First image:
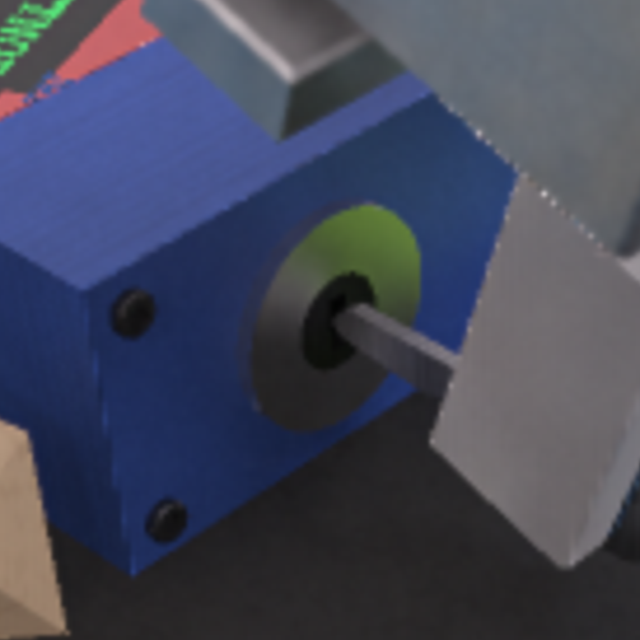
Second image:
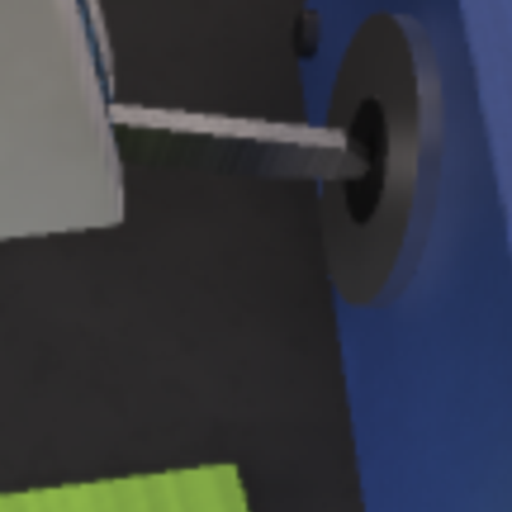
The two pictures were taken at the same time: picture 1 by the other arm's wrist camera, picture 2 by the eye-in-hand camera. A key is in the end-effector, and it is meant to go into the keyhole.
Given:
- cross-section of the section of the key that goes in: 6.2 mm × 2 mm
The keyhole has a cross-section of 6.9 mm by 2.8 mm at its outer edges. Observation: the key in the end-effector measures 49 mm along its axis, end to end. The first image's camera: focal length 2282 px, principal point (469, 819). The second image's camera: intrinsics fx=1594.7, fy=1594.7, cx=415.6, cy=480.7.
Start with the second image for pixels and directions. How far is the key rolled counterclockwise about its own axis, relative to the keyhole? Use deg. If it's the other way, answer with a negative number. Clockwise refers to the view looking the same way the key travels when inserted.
0
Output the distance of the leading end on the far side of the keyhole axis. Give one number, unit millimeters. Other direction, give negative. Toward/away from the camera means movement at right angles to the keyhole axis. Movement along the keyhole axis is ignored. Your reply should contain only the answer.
0
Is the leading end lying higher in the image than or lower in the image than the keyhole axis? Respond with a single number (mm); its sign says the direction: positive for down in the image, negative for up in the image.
0
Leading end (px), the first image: (341, 319)
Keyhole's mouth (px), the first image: (338, 321)
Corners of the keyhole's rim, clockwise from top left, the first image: (327, 302), (344, 291), (348, 340), (332, 351)
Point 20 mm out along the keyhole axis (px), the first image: (462, 390)
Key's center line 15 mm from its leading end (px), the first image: (432, 370)
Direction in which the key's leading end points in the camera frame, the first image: [-0.72, -0.49, 0.49]
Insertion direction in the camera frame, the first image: [-0.73, -0.49, 0.48]
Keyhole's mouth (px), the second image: (365, 161)
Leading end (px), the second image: (364, 162)
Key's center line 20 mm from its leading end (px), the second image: (159, 140)
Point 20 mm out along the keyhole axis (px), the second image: (160, 140)
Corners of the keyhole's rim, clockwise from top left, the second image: (375, 127), (379, 151), (356, 194), (352, 171)
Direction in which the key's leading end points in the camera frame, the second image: [0.93, 0.03, 0.37]
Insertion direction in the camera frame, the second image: [0.93, 0.02, 0.37]
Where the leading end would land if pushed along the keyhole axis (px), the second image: (366, 163)
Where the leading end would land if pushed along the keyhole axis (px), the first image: (340, 319)
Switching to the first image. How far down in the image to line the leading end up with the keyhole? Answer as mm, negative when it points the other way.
0
